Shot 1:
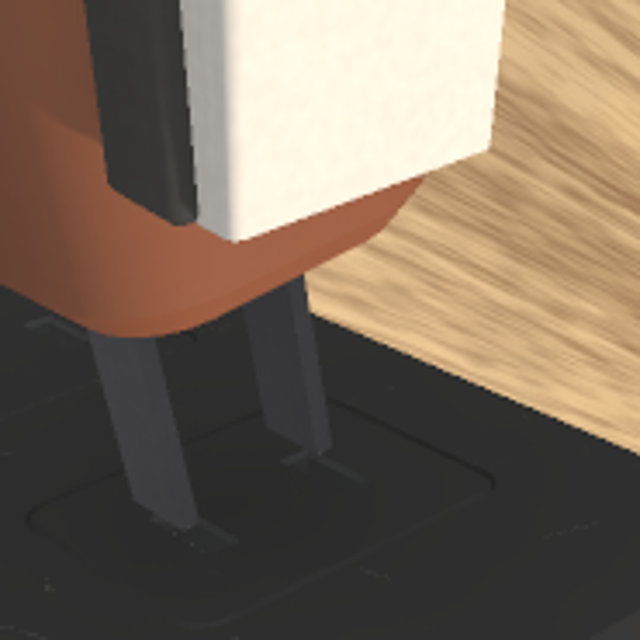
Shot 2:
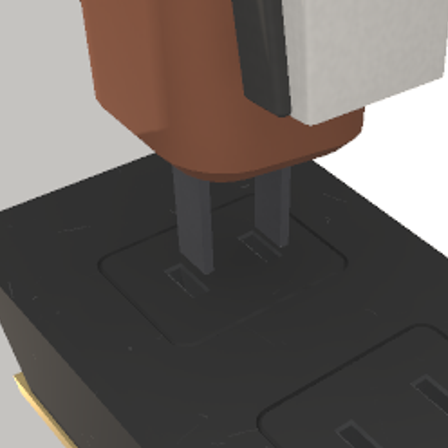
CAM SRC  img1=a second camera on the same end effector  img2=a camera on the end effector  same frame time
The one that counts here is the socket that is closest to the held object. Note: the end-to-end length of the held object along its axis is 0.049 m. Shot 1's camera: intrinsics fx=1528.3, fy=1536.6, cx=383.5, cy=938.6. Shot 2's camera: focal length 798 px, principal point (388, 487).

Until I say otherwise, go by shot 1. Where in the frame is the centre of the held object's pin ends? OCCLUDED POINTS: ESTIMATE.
(234, 477)

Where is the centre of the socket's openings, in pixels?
(261, 499)

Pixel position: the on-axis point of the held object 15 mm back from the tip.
(192, 281)

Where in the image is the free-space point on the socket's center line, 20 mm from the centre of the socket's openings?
(230, 225)

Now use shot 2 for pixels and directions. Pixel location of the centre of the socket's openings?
(224, 262)

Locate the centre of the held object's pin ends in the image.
(235, 250)

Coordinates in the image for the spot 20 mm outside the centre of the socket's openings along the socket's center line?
(205, 131)

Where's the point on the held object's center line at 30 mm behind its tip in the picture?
(229, 24)

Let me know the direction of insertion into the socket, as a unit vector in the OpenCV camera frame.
[-0.05, 0.60, 0.80]

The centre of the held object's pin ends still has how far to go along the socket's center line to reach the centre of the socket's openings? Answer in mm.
2.1 mm

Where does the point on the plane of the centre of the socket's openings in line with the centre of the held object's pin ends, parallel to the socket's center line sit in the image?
(236, 261)

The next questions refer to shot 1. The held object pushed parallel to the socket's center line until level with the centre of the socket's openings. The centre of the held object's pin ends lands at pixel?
(237, 502)

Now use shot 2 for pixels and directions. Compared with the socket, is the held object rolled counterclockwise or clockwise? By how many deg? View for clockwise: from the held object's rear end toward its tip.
Clockwise, 1°

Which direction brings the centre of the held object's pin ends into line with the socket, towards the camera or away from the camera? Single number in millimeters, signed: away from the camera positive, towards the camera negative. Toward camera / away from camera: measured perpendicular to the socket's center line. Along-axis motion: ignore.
0.0

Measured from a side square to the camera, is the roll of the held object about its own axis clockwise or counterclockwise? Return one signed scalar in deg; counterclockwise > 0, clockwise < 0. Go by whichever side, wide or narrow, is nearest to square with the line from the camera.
33

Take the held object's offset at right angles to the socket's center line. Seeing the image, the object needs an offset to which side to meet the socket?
The left

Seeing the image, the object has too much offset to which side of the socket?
The right

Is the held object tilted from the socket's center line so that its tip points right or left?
Left
